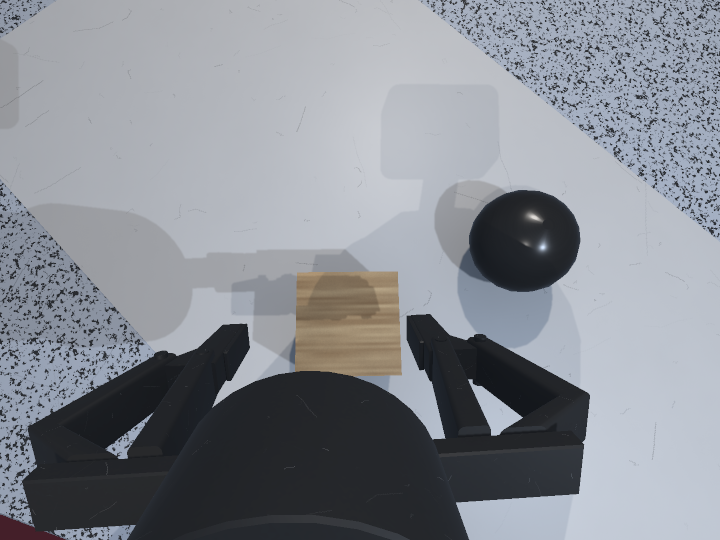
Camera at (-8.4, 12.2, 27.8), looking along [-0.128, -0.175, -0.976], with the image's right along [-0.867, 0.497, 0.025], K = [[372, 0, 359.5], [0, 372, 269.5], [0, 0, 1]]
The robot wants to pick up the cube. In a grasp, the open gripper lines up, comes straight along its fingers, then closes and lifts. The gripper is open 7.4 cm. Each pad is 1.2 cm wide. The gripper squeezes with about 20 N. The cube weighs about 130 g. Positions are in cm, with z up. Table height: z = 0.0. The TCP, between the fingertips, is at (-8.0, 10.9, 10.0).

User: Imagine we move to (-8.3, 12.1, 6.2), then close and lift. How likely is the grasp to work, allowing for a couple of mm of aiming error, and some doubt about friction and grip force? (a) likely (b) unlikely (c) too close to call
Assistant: c
